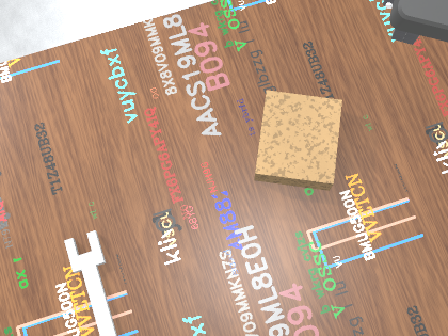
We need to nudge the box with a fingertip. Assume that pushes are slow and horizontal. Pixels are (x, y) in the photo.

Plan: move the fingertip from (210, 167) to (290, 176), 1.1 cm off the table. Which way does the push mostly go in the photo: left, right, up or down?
right

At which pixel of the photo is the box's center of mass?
(297, 140)

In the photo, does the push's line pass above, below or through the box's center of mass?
Below it

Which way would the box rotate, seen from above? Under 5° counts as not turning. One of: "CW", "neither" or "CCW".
CCW
